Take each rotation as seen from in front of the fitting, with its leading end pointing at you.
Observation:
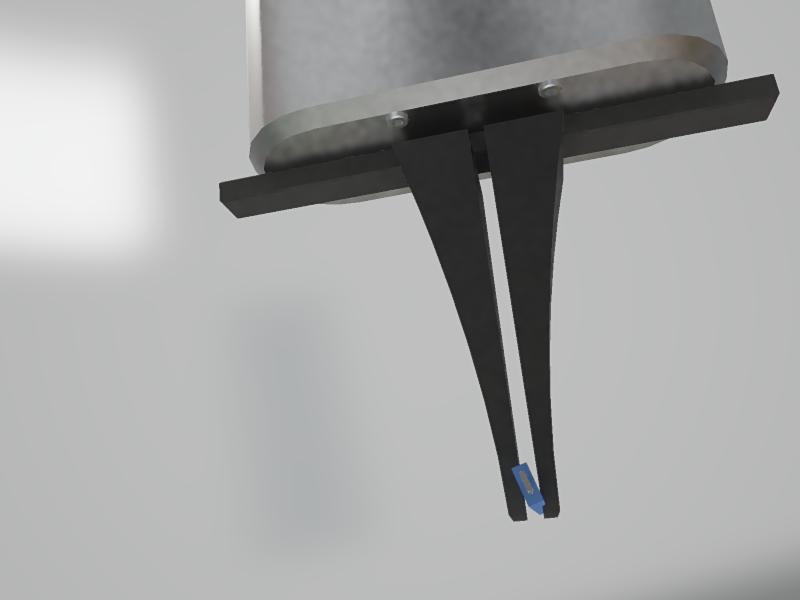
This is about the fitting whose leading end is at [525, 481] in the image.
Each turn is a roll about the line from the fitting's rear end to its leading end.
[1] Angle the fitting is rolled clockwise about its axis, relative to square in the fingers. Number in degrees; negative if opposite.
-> -16.6
